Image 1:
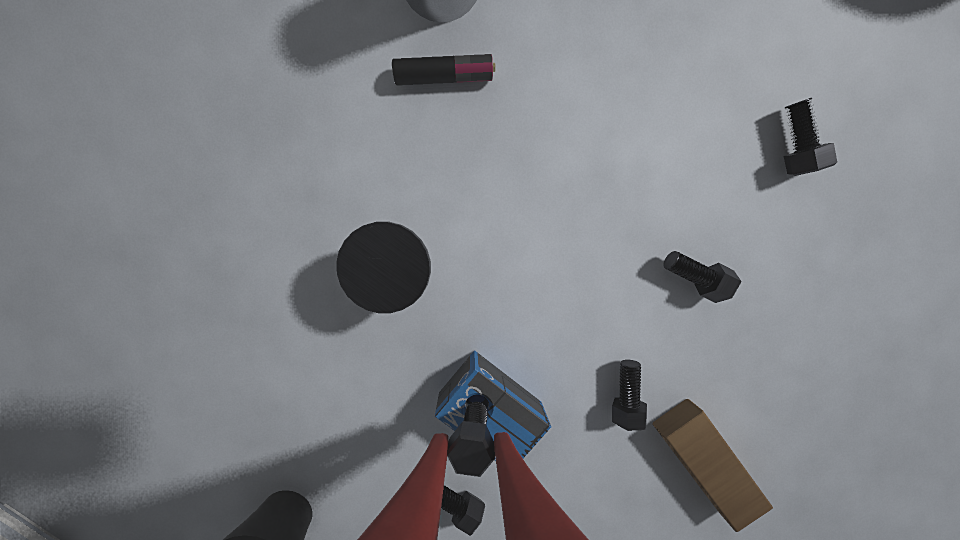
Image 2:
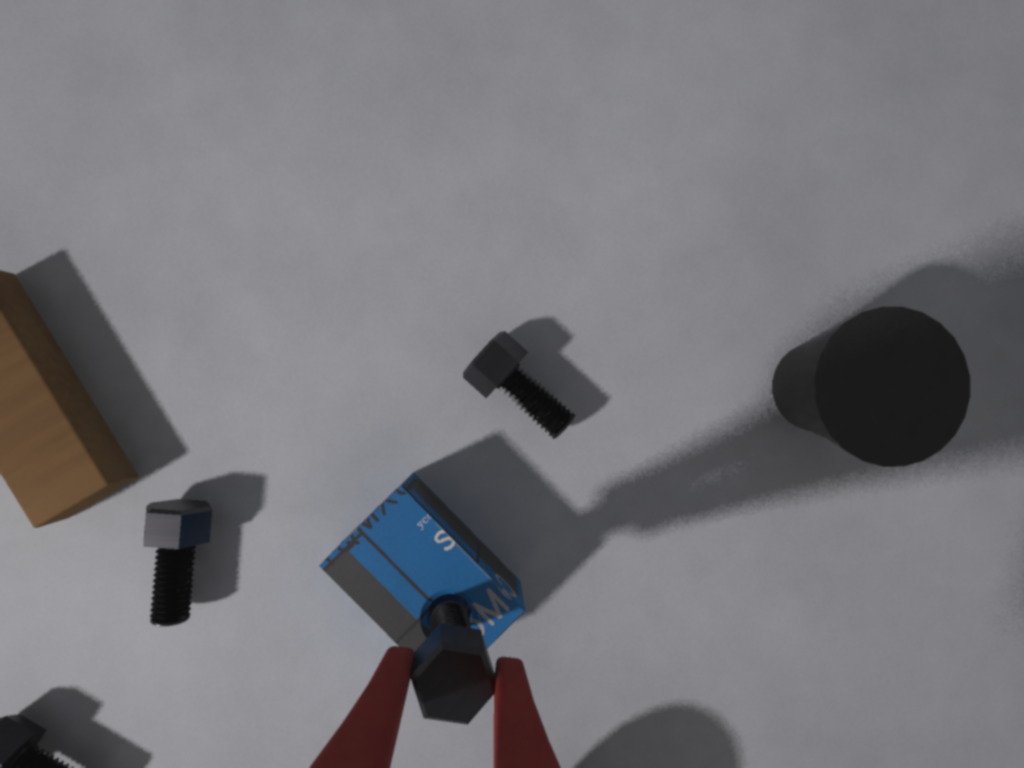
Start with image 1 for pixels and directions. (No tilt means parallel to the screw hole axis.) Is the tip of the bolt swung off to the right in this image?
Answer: Yes.

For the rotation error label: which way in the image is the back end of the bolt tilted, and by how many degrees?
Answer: Left, 5°
